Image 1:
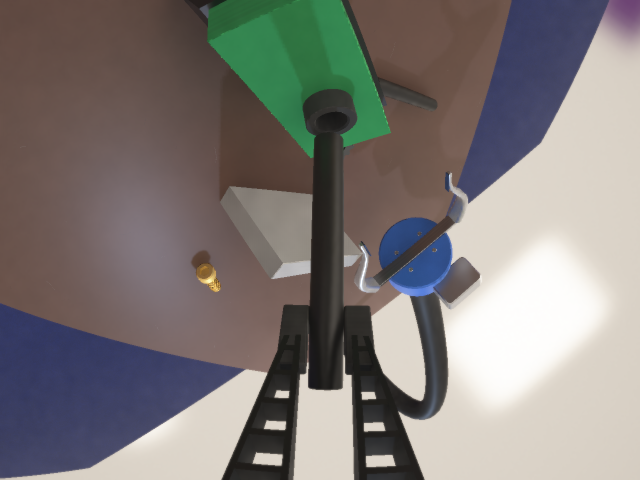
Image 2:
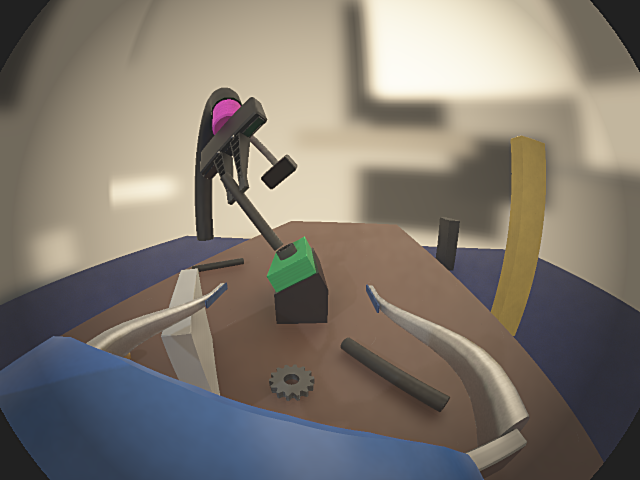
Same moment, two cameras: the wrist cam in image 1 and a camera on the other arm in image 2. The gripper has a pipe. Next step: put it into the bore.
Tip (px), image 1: (328, 140)
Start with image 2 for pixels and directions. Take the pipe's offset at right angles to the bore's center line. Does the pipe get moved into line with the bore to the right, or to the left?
right
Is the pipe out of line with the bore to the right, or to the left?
left
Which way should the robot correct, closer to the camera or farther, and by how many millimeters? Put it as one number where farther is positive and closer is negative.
+5 mm
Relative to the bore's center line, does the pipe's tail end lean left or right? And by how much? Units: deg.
9° left
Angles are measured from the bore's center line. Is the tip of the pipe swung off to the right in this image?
Yes.
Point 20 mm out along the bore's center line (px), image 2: (276, 233)
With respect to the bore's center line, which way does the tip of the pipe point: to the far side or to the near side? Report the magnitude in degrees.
5° to the near side
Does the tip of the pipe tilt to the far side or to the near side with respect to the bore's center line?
Near side
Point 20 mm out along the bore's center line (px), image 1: (339, 158)
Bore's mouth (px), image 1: (331, 122)
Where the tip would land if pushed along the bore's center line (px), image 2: (280, 250)
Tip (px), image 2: (279, 247)
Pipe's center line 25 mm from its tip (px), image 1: (328, 186)
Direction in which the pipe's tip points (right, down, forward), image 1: [0.02, -0.96, 0.30]
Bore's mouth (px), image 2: (284, 247)
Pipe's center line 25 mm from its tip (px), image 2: (266, 231)
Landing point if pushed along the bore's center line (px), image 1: (327, 132)
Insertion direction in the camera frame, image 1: [-0.16, -0.94, 0.30]
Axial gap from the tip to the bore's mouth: 5 mm
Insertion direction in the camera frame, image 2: [0.45, 0.86, 0.23]
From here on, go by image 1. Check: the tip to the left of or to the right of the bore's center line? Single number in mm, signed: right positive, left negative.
-3
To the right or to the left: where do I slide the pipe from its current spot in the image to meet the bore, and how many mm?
To the right, 3 mm
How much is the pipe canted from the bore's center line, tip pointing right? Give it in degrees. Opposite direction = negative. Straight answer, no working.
10
